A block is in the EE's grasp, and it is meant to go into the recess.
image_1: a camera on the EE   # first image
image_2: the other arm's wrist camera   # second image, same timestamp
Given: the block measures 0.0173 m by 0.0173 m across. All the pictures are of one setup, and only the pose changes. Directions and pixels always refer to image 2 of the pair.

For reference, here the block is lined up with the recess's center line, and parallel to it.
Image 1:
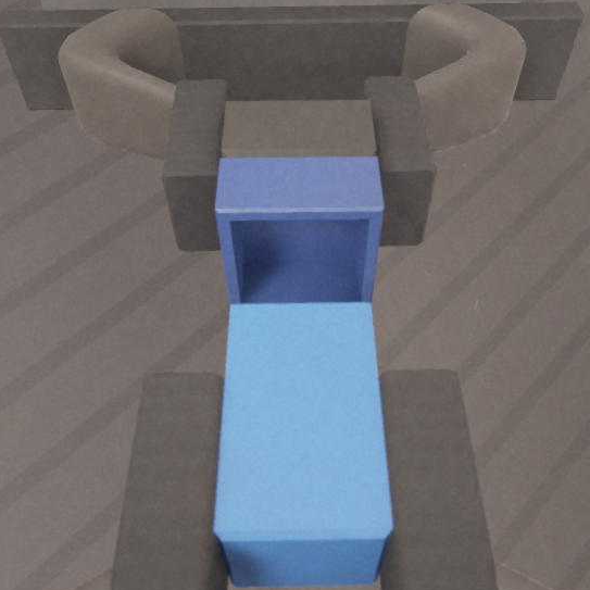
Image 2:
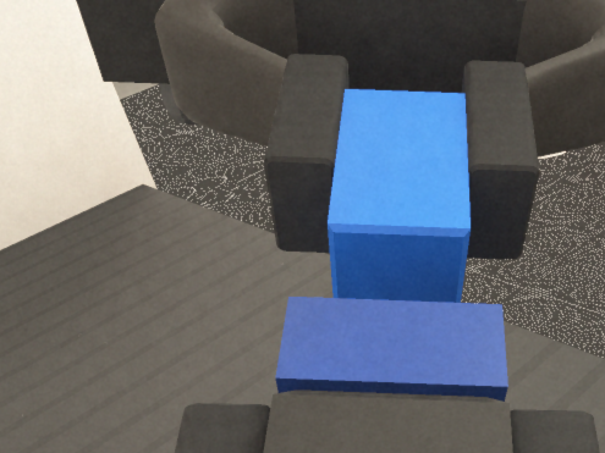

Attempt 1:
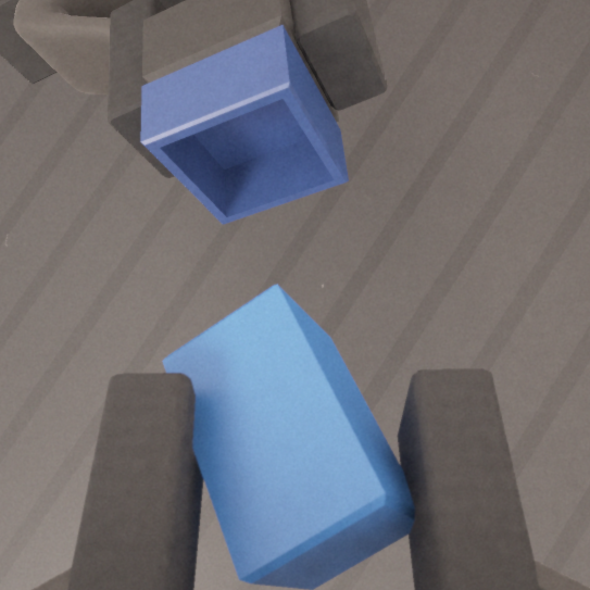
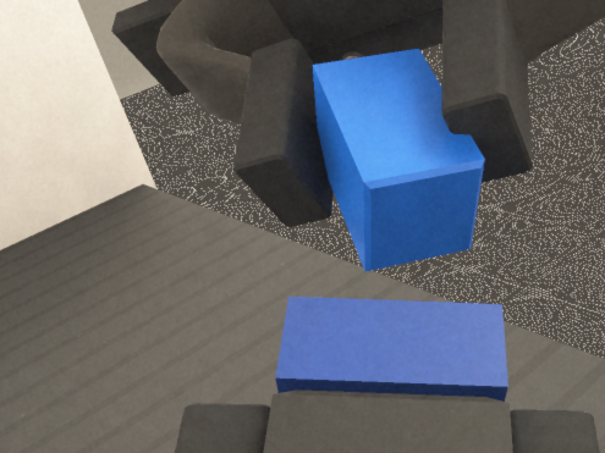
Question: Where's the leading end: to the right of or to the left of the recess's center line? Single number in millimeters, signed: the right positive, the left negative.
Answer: 3.3
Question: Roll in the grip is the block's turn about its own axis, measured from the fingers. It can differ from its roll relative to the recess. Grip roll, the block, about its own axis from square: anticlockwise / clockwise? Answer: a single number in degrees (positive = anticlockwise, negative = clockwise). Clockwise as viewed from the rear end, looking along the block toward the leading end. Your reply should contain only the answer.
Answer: 26
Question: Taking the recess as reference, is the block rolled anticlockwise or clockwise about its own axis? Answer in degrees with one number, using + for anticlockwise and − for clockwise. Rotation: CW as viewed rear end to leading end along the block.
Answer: 0
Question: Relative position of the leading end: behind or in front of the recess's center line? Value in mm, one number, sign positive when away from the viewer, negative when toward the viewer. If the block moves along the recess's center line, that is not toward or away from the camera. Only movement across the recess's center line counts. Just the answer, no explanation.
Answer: 2.6
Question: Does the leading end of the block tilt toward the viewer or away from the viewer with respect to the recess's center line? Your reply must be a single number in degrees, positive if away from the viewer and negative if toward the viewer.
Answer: 1
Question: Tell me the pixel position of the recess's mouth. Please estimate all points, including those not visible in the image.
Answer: (393, 361)
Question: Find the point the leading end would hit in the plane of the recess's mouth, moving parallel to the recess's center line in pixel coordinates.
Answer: (421, 375)
